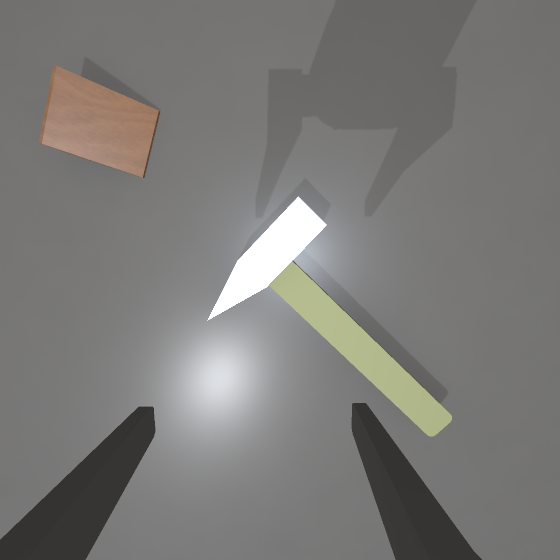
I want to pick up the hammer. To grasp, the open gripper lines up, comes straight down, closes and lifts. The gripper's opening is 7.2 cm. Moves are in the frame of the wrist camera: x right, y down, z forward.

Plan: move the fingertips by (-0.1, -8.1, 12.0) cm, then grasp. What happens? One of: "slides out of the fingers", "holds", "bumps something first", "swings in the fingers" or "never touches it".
bumps something first
